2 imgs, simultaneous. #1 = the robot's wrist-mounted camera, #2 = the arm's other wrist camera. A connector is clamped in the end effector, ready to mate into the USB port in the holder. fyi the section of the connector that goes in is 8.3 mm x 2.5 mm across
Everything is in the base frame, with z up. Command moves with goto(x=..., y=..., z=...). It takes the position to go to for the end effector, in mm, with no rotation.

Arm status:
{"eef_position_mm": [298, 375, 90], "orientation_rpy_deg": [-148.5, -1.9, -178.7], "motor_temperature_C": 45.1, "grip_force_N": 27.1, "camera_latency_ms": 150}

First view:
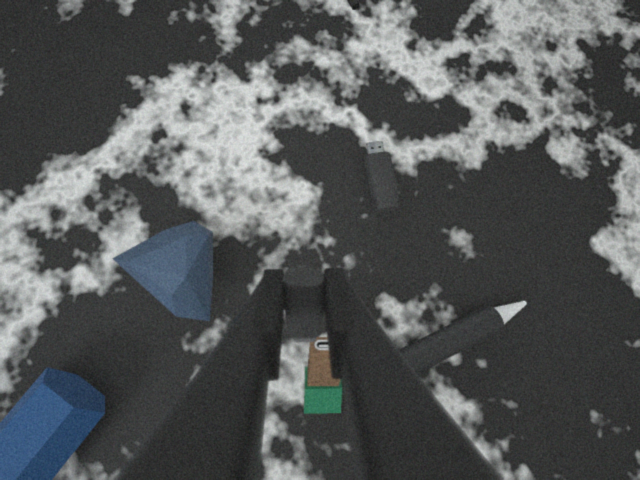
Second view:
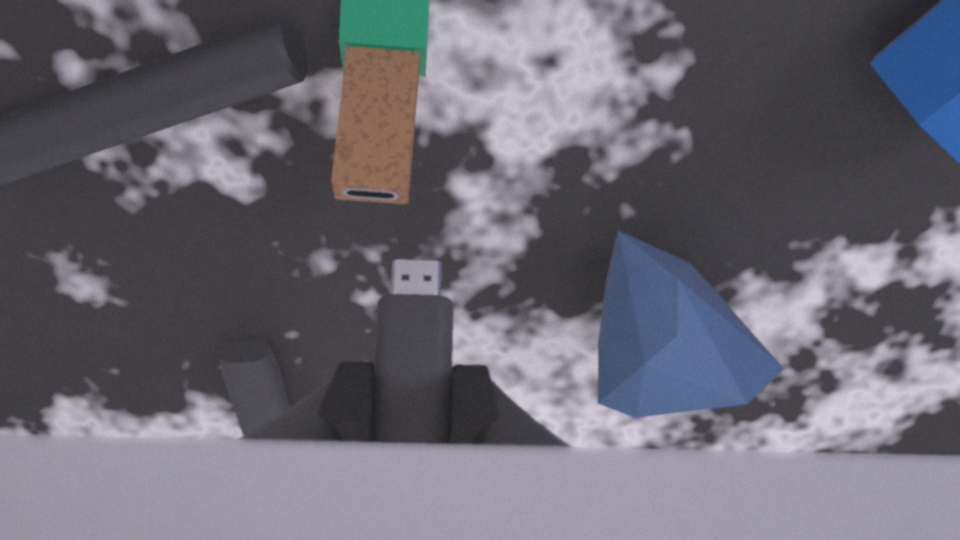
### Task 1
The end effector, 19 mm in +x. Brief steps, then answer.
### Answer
Now at [298, 375, 90]
Move by [19, 0, 0]
x: 298 + 19 = 317
y: 375 + 0 = 375
z: 90 + 0 = 90
So: goto(x=317, y=375, z=90)
